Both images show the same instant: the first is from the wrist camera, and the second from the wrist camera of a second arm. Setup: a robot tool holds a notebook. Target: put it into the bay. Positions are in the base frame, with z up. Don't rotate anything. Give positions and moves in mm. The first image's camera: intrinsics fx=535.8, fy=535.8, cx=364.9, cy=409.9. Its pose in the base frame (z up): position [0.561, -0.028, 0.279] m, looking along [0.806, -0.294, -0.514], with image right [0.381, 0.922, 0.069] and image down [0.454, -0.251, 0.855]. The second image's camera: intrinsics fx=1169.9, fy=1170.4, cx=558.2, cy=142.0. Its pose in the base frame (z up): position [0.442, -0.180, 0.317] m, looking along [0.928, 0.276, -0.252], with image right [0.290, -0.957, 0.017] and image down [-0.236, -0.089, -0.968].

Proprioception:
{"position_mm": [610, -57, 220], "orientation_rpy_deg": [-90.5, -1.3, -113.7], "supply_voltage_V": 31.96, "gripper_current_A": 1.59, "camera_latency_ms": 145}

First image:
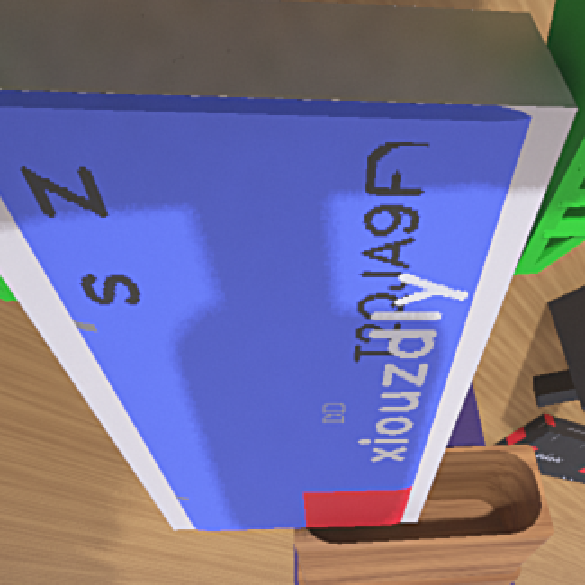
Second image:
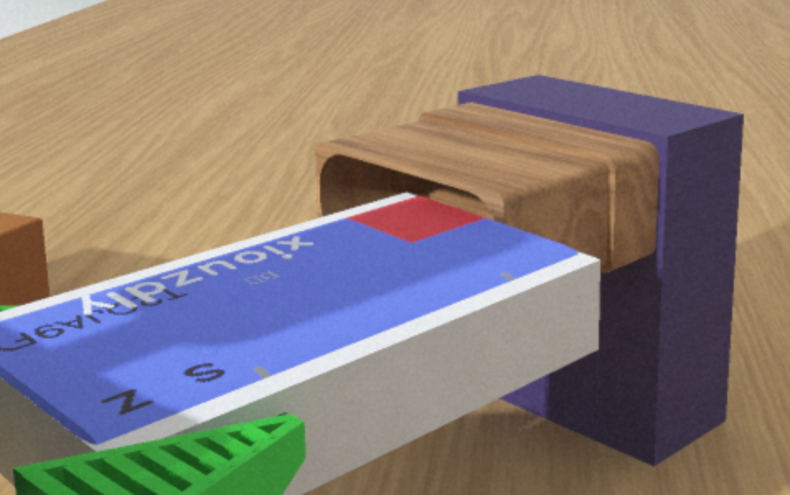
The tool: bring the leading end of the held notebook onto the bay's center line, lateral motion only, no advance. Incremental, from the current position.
[14, 30, 3]

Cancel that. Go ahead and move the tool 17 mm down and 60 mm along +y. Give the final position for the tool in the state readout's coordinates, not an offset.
[610, 3, 203]

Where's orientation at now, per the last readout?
[-90.5, -1.3, -113.7]
